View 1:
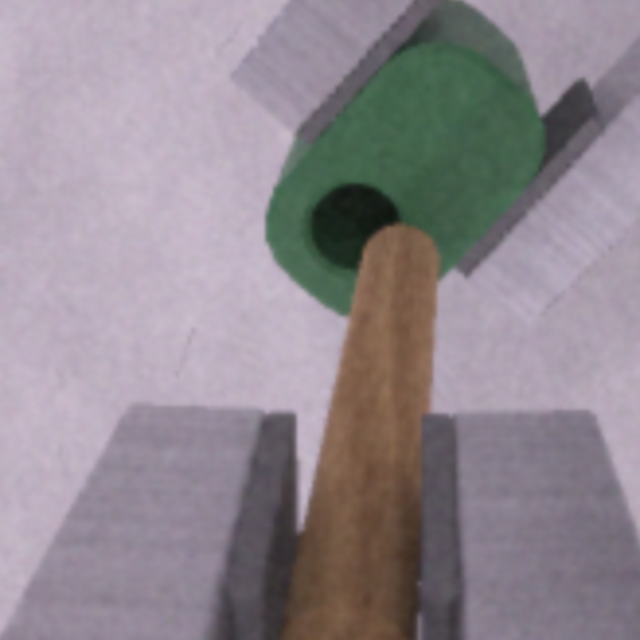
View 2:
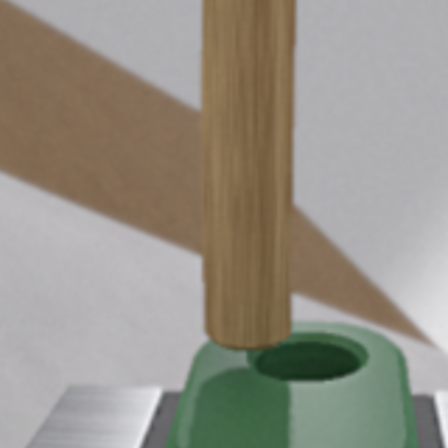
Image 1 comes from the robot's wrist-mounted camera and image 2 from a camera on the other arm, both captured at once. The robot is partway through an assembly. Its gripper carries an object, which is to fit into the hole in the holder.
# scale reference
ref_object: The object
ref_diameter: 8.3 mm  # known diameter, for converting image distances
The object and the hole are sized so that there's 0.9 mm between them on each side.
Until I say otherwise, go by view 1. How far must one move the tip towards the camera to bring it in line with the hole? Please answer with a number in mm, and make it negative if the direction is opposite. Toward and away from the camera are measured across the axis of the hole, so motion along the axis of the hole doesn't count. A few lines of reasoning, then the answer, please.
View 1: tip at (401, 258), hole at (355, 229)
View 2: tip at (247, 338), hole at (307, 355)
Let g be the gap along the axis, d the offset away from view 1's camera, and s the offset to the right in view 1
s ≈ 5.4 mm
In view 1 it looks 2.2 mm out along the axis: 0.3 g + 0.95 d - 0.05 s = 2.2
In view 2 it looks 1.6 mm out along the axis: 0.91 g + 0.36 d - 0.22 s = 1.6
Solving: g = 2.3 mm, d = 1.9 mm
Answer: 1.9

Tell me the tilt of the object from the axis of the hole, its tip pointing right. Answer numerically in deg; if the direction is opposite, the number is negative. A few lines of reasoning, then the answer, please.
Tip at (401, 258)
50 mm back along its center line: (373, 458)
If it were straight, that would be at (385, 464)
The difference has a component of 12.3 px left
At about 13.14 px/mm, that's 12.3 / 13.14 = 0.9 mm
Its back end leans asin(0.9 / 50) = 1° that way, so its tip points right
Answer: 1
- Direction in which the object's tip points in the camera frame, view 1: [0.04, -0.15, 0.99]
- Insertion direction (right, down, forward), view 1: [0.02, -0.15, 0.99]
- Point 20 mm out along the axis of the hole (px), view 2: (306, 151)
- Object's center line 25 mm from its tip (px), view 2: (248, 72)
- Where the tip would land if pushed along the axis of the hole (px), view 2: (248, 361)
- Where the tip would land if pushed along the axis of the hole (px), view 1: (401, 251)
